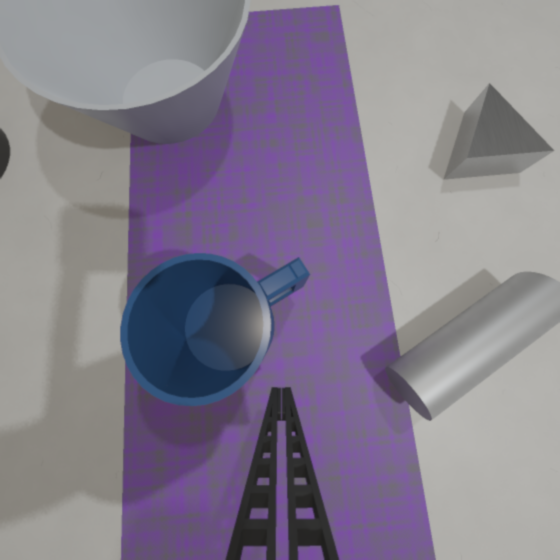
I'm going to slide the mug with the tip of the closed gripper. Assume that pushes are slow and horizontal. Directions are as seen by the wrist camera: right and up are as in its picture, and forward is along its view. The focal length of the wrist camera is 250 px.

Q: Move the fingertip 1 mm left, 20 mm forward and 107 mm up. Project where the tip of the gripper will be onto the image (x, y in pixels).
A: (279, 222)

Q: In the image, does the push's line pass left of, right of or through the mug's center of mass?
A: Right of it

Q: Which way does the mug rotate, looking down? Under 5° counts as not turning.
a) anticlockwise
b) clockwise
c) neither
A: a
